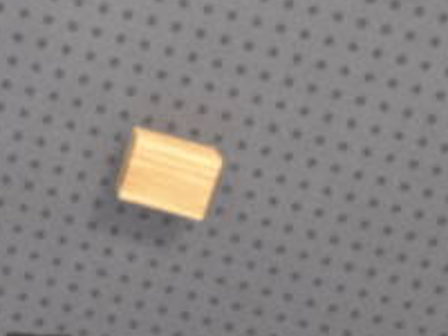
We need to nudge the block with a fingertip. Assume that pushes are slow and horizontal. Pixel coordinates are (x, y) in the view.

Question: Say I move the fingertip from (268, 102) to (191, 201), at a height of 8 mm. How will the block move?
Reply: It slides, and turns clockwise by about 50° (seen from above).
